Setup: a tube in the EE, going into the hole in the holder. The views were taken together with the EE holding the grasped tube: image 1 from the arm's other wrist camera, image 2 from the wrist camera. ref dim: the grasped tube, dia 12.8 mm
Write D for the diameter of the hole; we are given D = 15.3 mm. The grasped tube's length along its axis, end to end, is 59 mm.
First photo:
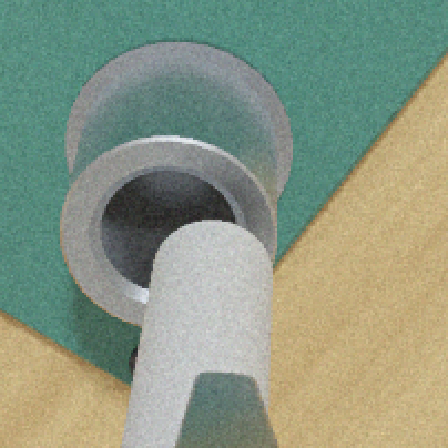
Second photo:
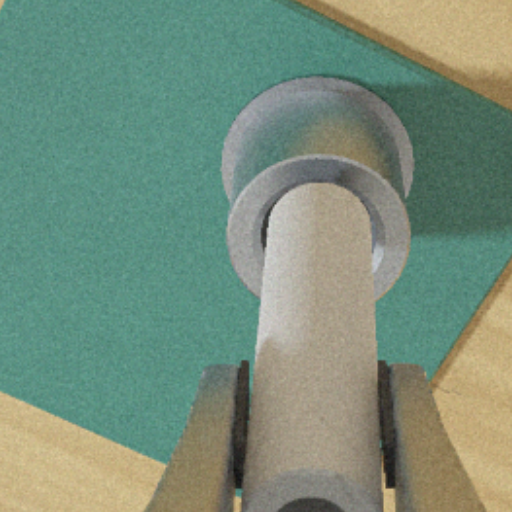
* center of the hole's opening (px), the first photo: (168, 237)
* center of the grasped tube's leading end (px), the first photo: (212, 274)
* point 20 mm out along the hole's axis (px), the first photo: (157, 329)
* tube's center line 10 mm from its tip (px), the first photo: (208, 319)
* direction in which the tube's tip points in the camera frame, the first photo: [0.00, -0.41, 0.91]
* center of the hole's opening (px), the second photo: (318, 240)
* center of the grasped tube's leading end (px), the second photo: (319, 229)
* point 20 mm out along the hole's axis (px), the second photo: (319, 314)
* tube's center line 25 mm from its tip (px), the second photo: (316, 332)
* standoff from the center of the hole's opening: 7.3 mm
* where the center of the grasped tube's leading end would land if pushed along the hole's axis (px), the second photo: (319, 204)
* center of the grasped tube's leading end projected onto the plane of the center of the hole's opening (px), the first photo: (214, 243)
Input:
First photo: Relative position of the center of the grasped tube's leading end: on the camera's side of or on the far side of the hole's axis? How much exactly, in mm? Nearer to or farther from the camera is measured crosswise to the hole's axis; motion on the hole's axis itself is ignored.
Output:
0.2 mm to the far side
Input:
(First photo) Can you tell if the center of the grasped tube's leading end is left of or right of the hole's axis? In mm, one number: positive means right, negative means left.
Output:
5.1
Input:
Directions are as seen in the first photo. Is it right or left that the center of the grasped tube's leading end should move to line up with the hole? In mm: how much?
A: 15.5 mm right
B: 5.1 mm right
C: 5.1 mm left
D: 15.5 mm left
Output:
C
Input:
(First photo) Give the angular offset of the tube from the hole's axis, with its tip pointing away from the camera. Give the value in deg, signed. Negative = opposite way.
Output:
1
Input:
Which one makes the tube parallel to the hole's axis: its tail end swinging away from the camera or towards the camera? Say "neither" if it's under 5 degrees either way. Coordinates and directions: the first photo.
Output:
neither
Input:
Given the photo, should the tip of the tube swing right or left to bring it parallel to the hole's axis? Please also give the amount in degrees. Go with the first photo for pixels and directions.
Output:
1 degree left
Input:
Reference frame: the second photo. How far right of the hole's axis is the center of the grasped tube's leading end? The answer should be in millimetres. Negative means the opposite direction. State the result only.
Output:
0.2
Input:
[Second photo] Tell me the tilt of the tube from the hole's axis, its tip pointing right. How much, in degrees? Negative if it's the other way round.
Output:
1
